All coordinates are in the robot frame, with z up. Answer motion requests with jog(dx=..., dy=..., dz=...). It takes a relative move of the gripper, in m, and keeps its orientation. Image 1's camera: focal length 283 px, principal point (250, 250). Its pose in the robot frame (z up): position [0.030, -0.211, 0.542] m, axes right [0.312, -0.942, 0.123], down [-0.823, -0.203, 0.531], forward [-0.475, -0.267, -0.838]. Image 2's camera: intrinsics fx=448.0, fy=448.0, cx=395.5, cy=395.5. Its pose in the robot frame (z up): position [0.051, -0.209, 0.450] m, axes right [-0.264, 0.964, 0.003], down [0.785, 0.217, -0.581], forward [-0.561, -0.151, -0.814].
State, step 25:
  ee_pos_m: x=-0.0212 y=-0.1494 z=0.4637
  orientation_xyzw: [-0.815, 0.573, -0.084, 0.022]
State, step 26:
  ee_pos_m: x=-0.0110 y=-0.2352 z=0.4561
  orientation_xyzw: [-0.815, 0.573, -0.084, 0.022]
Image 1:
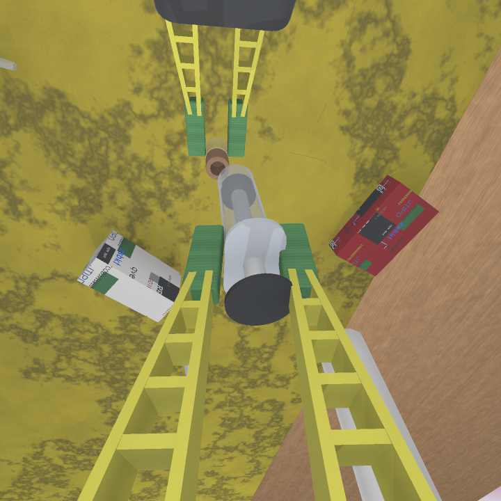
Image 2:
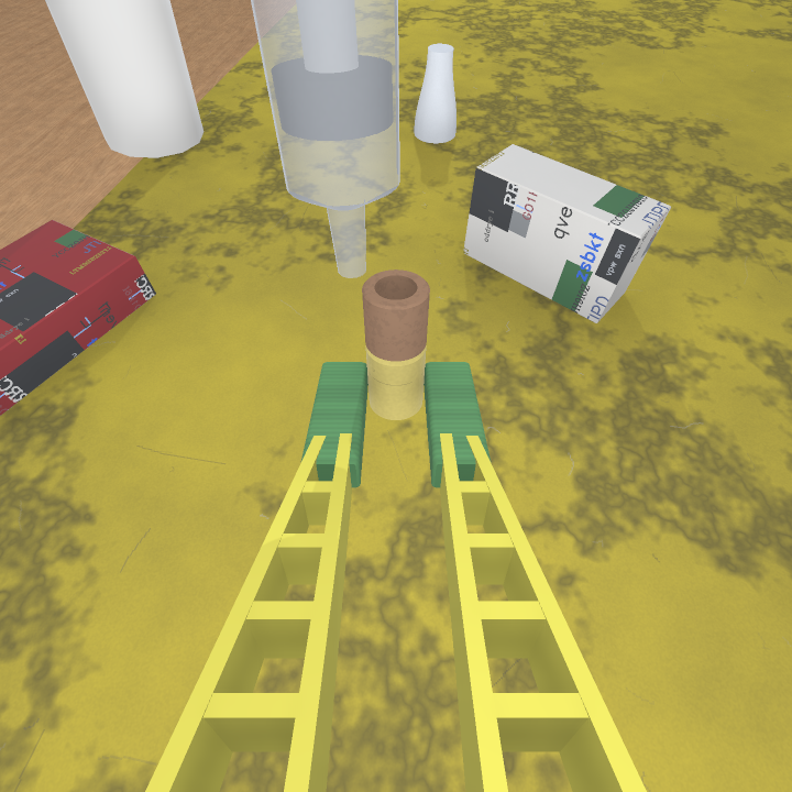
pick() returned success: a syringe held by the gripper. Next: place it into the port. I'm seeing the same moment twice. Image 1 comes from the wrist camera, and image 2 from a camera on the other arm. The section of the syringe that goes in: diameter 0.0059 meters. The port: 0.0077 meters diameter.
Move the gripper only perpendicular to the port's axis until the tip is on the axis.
jog(dx=-0.0044, dy=0.0064, dz=-0.0003)
